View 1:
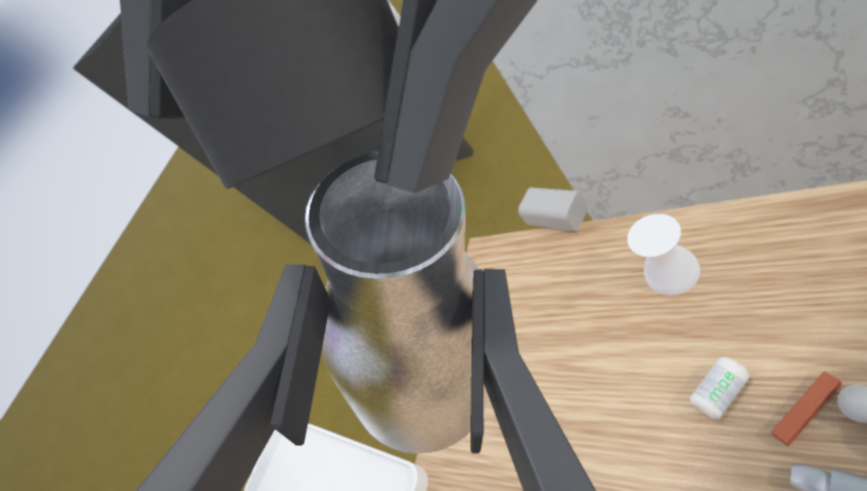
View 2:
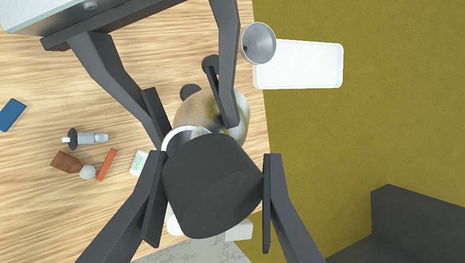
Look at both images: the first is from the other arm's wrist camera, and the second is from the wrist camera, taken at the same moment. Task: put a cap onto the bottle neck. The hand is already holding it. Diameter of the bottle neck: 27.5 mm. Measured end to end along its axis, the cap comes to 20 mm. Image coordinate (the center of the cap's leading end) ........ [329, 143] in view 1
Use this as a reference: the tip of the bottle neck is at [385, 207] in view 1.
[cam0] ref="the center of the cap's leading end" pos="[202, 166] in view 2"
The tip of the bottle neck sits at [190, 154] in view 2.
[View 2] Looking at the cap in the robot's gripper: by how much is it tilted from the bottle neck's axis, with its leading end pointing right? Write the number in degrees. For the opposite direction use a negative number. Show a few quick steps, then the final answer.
Leading end at [202, 166]
20 mm back along its center line: [226, 205]
If it were straight, that would be at [189, 190]
The difference has a component of 33.5 px right
At about 2.99 px/mm, that's 33.5 / 2.99 = 11.2 mm
Its back end leans asin(11.2 / 20) = 34° that way, so its leading end points left
Answer: -34
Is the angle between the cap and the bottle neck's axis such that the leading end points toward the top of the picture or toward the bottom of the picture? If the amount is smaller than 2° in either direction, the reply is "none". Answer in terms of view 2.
Up
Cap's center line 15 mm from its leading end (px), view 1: [282, 47]
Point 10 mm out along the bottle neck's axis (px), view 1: [376, 167]
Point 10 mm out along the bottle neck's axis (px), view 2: [184, 163]
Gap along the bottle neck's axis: 12.7 mm
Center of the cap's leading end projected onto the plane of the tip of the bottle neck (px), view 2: [208, 155]
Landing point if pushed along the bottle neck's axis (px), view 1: [345, 194]
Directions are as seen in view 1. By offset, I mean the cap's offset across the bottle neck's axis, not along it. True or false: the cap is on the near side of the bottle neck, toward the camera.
False
